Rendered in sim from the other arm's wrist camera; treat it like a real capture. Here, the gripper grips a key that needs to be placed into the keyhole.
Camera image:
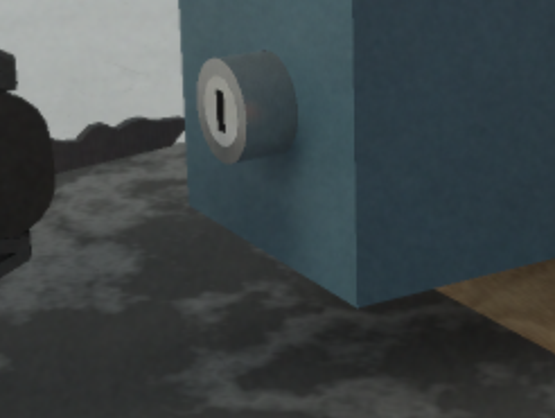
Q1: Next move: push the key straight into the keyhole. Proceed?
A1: Not yet. Tilt the key's tail end 3° toward the top of the picture, pivoting on its tip. Move the key 0.8 mm toward the top of the picture and 1.3 mm nearer to the camera. Then push it straight in.
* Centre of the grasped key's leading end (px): [181, 122]
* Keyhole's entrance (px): [220, 111]
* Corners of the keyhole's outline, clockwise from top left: [215, 88], [223, 91], [225, 133], [217, 130]
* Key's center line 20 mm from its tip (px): [81, 145]
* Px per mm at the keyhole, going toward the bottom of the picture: 5.4
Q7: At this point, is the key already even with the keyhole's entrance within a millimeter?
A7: No
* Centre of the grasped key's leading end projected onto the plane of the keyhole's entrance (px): [218, 116]
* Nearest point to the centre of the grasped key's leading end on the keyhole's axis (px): [184, 117]
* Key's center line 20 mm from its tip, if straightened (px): [80, 140]
